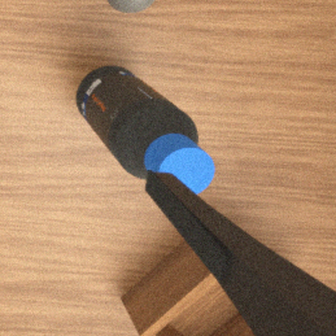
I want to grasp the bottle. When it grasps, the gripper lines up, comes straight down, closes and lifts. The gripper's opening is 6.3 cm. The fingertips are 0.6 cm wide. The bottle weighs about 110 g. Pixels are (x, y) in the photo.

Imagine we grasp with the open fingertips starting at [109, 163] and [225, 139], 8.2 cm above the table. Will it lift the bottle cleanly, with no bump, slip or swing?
Yes.
